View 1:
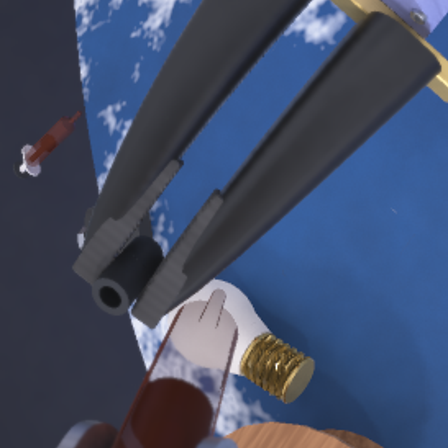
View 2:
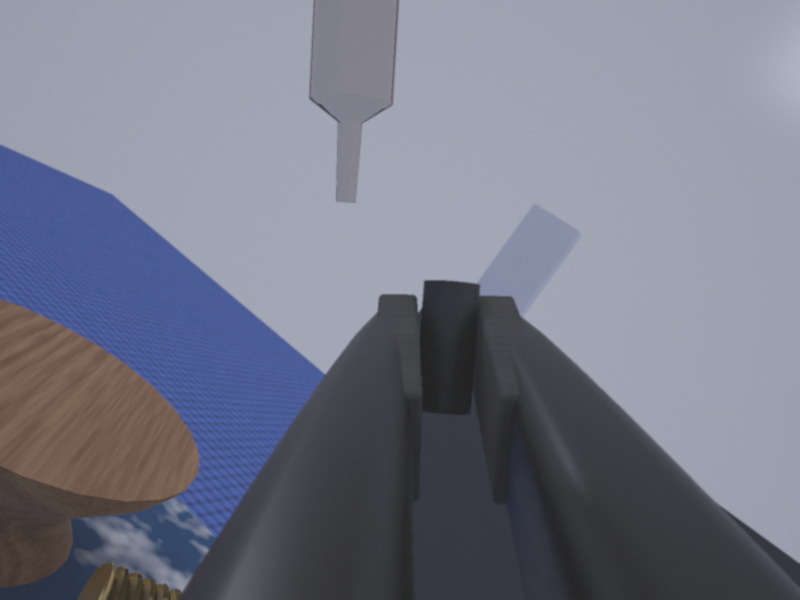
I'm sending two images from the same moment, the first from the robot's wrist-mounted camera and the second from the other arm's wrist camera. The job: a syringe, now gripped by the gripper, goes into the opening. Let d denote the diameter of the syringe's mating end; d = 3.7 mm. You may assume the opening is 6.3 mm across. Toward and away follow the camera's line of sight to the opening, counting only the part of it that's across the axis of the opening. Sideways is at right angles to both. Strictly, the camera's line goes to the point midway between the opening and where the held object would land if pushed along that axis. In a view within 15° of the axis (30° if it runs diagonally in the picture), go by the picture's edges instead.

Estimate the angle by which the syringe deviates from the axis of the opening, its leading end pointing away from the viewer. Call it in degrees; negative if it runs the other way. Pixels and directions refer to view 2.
9
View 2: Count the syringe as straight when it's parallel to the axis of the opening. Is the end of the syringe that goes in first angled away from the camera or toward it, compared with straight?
away
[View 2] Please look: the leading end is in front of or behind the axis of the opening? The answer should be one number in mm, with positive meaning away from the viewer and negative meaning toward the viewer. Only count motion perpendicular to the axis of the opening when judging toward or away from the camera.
-28.7
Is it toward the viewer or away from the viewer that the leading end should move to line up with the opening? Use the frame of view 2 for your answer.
Away
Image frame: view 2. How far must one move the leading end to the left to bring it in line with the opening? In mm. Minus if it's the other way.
-18.6
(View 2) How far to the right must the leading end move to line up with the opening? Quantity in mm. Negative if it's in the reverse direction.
18.6
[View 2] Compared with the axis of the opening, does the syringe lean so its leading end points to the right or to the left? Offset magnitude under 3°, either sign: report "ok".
ok
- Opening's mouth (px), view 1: (110, 297)
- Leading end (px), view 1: (219, 295)
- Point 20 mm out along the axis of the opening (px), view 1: (72, 344)
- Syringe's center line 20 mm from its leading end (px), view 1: (200, 344)
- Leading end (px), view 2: (345, 202)
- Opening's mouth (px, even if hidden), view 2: (452, 282)
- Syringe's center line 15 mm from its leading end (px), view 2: (351, 98)
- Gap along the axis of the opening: 8.4 mm
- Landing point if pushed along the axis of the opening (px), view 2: (340, 258)
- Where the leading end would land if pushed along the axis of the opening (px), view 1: (229, 275)
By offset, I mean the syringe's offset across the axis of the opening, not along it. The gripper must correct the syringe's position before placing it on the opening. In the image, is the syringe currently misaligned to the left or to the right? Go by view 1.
To the right
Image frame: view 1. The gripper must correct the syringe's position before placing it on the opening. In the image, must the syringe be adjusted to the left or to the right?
To the left
